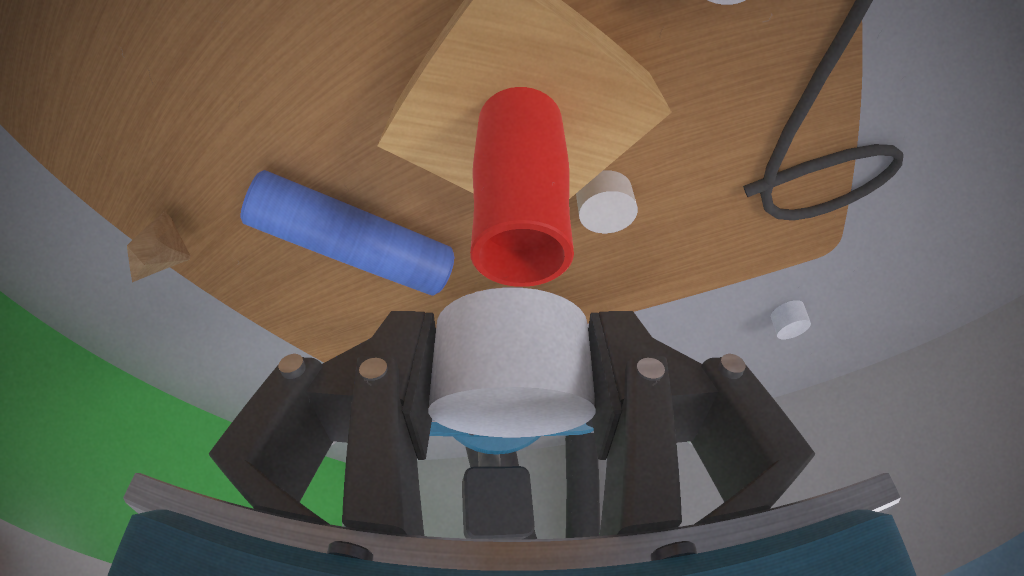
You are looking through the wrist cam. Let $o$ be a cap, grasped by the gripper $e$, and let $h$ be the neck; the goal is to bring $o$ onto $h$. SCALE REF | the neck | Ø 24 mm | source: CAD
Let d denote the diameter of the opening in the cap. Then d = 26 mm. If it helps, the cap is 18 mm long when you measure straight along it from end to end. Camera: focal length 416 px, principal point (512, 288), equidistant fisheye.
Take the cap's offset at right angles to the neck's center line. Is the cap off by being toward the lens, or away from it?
Toward the lens, 1.9 mm.

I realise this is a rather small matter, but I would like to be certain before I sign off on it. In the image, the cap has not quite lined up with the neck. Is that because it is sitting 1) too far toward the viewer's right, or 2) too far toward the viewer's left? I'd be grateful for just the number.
2

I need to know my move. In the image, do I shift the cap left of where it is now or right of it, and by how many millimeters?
Right of it, 2.2 mm

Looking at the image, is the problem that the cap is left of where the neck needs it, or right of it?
It's left of it.
